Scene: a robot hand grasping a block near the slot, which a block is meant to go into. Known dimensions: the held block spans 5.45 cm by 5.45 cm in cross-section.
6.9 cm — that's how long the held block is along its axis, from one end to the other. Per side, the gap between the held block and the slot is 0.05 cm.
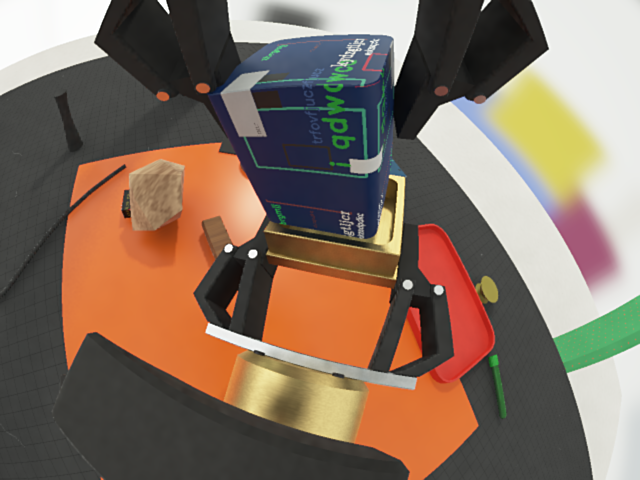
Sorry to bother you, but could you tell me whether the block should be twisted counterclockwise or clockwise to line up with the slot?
Counterclockwise
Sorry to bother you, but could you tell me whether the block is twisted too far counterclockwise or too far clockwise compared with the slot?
Clockwise
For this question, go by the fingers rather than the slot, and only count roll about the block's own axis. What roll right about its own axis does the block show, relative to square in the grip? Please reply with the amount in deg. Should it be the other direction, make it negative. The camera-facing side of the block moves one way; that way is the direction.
-18
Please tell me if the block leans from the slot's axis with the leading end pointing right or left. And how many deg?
Right, 6°
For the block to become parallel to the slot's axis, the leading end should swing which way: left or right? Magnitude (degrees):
Left, 6°
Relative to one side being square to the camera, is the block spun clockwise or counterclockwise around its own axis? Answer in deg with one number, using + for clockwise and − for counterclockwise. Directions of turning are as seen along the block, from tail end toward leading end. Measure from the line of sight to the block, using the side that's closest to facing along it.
23
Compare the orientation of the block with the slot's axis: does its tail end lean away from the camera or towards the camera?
Towards
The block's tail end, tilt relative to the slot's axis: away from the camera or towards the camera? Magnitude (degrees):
Towards, 12°
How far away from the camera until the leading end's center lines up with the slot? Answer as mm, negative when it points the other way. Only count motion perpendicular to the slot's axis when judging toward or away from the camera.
-1
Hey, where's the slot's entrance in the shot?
[343, 199]
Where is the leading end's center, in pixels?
[332, 187]
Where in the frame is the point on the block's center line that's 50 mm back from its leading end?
[316, 100]
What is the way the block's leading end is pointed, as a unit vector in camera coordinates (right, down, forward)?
[0.15, 0.52, 0.84]
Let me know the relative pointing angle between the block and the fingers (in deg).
22°
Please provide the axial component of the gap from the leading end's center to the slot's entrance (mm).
7 mm
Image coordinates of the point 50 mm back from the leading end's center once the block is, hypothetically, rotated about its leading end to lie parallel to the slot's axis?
[330, 90]
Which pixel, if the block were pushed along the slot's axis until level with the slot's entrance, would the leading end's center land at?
[332, 198]
